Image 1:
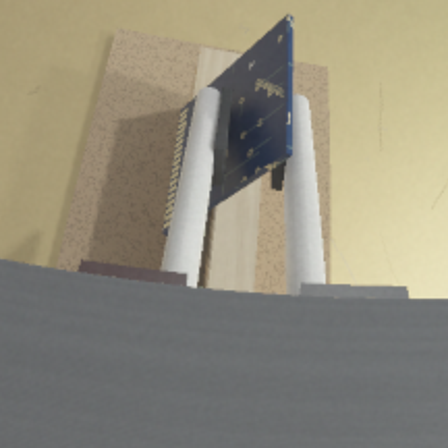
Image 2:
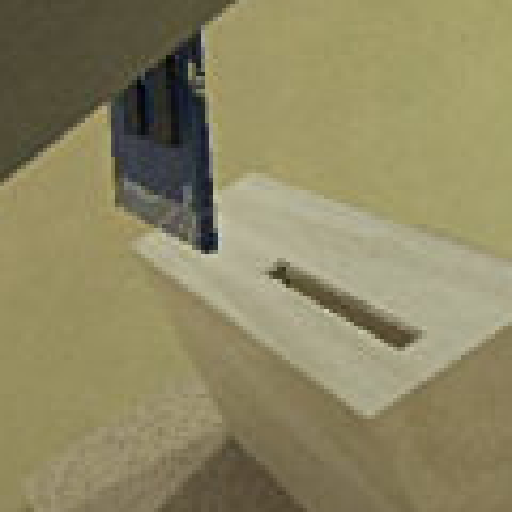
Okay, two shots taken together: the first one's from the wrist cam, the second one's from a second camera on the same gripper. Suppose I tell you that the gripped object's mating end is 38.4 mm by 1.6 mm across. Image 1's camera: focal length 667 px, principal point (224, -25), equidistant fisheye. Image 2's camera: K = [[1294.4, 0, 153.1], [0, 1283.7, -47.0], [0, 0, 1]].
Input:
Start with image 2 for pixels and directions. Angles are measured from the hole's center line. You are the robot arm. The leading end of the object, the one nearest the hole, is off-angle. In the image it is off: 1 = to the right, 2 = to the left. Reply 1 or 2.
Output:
2
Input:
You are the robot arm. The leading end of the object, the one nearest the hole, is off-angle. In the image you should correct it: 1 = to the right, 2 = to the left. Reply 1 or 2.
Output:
1
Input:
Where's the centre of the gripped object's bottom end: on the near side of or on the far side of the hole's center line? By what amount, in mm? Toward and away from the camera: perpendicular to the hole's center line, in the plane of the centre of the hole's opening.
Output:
Far side, 3 mm
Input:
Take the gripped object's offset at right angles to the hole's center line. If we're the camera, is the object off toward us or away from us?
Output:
away from us
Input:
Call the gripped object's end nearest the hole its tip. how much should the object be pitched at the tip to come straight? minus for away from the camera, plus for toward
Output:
-6°
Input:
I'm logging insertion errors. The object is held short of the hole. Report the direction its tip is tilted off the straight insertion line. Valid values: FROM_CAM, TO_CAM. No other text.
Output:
TO_CAM
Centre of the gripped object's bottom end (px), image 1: (174, 169)
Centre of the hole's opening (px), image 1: (209, 221)
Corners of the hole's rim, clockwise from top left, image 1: (211, 160), (219, 162), (206, 287), (197, 286)
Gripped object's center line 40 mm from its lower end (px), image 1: (270, 94)
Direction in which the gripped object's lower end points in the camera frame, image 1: [-0.57, 0.60, 0.57]
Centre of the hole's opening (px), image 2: (331, 298)
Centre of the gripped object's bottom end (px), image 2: (160, 226)
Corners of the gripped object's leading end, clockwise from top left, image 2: (116, 206), (128, 205), (218, 252), (202, 254)
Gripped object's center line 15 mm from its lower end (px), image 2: (149, 91)
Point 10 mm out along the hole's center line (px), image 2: (289, 220)
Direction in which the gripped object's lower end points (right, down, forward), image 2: [0.08, 1.00, -0.05]
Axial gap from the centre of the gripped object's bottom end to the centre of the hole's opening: 15 mm
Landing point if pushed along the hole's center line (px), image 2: (224, 346)
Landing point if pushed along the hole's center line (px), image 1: (167, 197)
